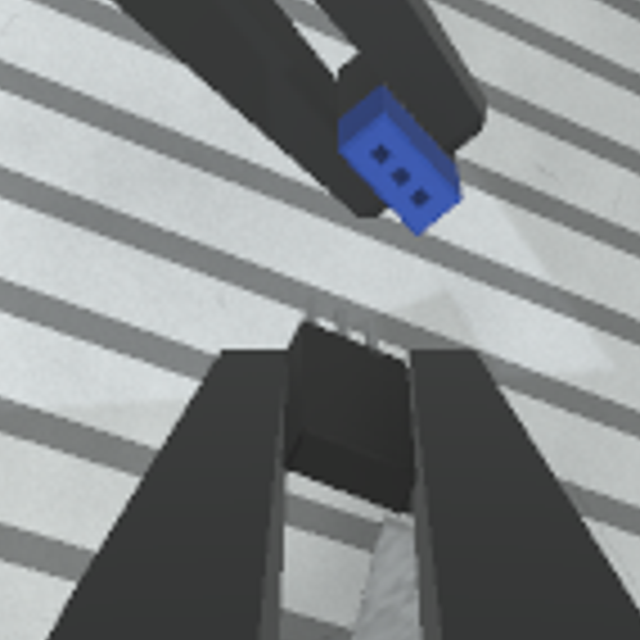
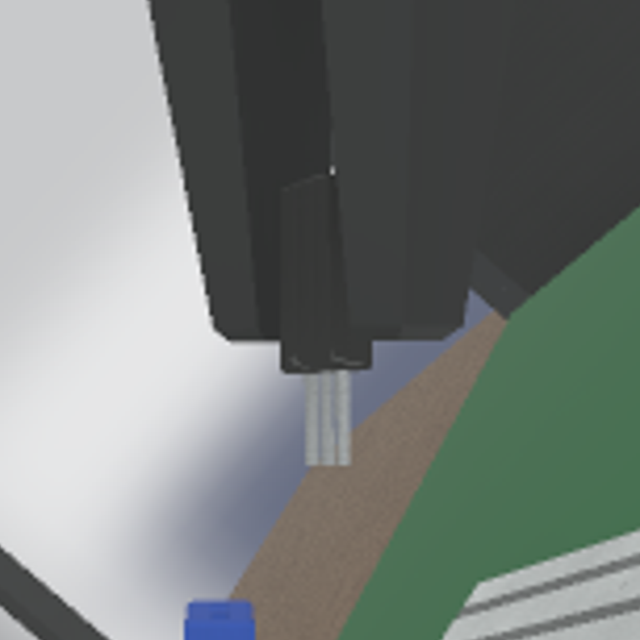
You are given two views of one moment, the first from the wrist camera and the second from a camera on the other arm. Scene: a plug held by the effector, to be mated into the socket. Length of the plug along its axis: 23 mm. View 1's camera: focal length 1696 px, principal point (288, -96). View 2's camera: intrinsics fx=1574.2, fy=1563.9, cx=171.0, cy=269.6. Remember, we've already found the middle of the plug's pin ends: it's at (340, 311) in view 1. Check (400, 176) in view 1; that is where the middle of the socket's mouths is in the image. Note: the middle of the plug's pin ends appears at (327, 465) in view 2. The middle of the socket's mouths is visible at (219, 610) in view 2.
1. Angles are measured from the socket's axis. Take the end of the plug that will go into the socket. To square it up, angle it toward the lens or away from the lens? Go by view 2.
Away from the lens

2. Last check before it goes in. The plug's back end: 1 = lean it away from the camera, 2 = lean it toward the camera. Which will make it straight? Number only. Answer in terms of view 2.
2

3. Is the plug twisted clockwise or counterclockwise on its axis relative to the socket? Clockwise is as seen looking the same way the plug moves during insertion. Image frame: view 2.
Counterclockwise

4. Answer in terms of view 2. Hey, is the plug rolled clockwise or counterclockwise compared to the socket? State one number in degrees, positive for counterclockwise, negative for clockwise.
24

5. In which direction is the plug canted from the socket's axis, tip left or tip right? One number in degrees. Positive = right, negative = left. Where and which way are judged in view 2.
0

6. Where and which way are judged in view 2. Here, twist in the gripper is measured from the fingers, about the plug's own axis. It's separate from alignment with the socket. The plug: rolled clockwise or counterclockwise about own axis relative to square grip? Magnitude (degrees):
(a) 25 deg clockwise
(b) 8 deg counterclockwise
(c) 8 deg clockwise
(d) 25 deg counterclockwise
a

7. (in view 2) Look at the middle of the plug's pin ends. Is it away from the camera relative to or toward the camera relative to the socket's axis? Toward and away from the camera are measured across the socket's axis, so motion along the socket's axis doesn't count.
Away

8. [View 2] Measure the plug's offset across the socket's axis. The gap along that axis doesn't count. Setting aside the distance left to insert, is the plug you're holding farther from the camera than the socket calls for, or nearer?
Farther
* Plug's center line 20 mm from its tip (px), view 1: (350, 451)
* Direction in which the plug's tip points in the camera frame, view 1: [-0.01, -0.24, 0.97]
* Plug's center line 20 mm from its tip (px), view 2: (322, 212)
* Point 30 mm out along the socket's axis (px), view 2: (213, 222)
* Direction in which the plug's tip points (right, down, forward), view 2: [0.01, 0.99, -0.11]
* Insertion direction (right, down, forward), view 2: [0.01, 1.00, -0.05]
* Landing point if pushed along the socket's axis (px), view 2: (330, 605)
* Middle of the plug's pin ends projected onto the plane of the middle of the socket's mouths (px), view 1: (340, 256)
